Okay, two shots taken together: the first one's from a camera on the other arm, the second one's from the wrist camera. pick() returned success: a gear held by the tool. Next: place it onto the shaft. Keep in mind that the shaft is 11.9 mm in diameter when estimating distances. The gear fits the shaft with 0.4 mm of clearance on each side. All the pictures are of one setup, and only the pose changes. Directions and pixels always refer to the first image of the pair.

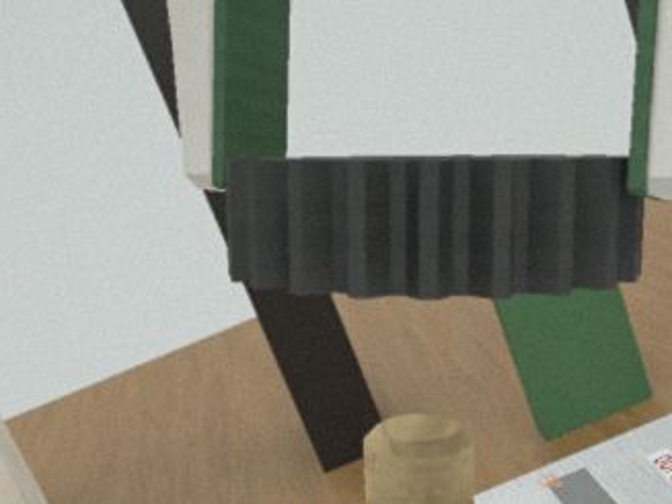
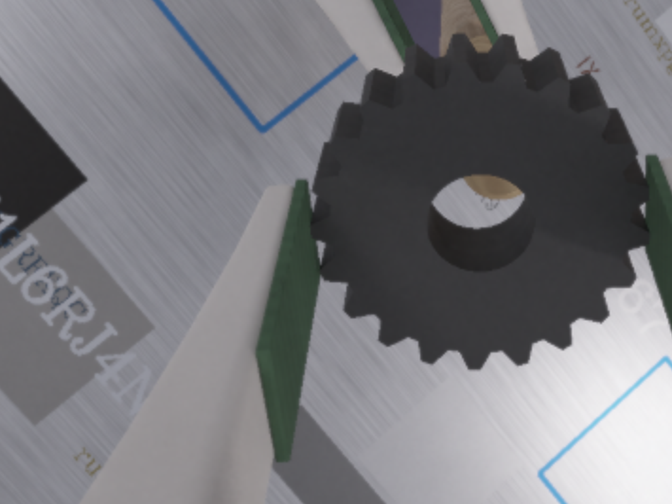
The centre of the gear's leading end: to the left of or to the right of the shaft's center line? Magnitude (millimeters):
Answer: Right, 2 mm

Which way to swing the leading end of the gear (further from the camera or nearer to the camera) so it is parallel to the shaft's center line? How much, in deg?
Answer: Further, 5 deg

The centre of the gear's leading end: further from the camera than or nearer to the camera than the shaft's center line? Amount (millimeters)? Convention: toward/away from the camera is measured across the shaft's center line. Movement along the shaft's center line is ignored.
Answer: Nearer, 5 mm

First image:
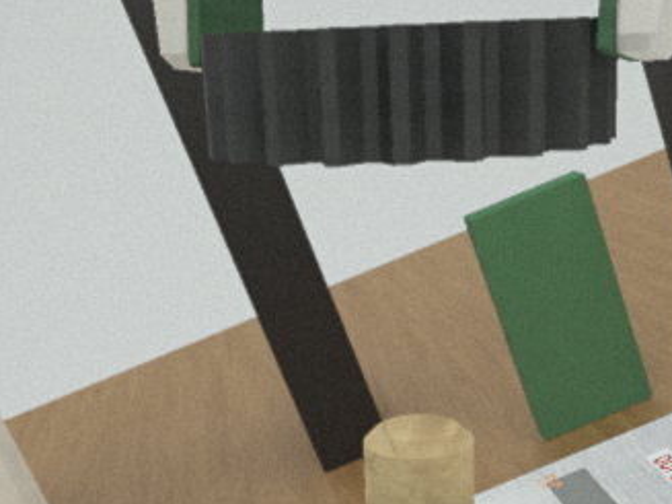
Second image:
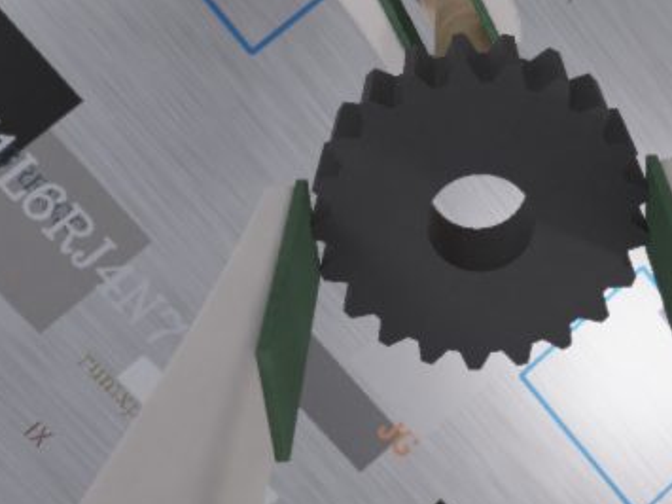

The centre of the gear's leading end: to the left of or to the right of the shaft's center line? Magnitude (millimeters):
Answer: 0 mm

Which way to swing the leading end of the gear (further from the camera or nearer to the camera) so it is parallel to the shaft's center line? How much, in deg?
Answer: 0 deg

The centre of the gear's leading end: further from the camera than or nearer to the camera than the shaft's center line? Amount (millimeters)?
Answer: 0 mm
